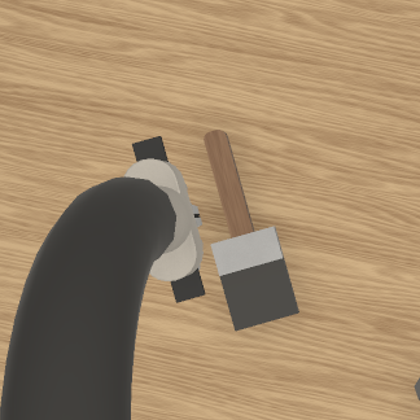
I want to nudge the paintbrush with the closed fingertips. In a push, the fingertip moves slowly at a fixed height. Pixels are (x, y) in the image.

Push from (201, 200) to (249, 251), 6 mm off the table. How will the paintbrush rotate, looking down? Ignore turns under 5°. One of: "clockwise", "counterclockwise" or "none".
none
